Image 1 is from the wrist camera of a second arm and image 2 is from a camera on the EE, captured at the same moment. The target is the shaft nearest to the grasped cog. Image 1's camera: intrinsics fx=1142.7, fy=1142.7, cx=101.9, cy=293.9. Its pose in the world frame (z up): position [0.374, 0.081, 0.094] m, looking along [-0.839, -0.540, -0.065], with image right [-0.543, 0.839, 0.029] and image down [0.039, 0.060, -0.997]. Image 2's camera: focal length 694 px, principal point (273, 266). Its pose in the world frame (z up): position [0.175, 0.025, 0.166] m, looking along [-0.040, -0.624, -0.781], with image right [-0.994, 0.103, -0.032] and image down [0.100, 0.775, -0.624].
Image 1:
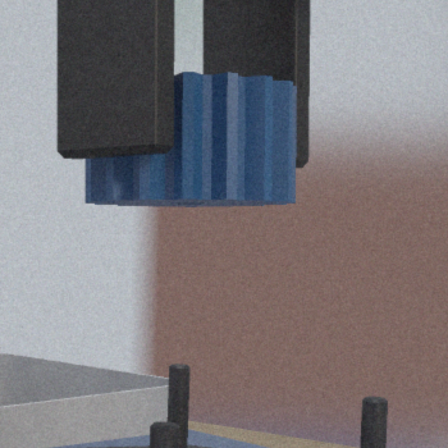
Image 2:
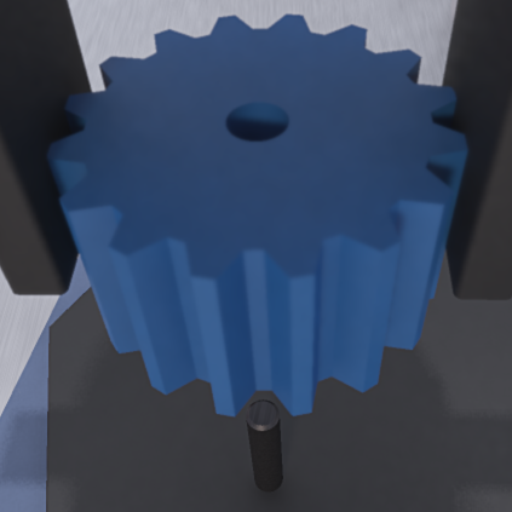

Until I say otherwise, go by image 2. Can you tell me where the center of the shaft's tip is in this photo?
(262, 413)
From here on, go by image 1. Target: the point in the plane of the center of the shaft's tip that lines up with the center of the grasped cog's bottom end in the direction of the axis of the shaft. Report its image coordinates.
(181, 423)
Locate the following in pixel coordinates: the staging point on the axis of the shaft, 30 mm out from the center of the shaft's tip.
(170, 274)
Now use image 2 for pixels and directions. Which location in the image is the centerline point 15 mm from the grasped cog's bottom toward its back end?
(260, 179)
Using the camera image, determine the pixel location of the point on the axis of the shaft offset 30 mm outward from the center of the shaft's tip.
(253, 317)
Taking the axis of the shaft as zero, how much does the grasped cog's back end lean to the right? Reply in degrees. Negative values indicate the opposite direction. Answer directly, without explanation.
0
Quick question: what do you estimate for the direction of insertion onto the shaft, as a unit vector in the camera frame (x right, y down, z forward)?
[0.03, 0.62, 0.78]
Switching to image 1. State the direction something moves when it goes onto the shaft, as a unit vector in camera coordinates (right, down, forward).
[-0.03, 1.00, 0.06]
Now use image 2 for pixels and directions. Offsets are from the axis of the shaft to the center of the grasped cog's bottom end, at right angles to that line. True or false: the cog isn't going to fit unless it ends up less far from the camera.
False
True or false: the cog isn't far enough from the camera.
True
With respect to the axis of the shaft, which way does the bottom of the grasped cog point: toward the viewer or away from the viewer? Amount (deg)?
2 degrees toward
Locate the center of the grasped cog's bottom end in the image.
(265, 268)
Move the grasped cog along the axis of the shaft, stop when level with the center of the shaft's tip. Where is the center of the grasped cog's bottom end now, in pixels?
(276, 425)
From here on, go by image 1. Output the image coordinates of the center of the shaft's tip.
(165, 423)
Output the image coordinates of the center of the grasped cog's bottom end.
(189, 203)
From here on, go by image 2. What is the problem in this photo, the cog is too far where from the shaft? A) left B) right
B
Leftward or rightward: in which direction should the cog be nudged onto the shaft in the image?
Leftward
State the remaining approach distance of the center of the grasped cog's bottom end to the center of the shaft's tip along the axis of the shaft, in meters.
0.0443 m
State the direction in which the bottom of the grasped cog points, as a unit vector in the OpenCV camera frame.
[0.03, 0.65, 0.76]
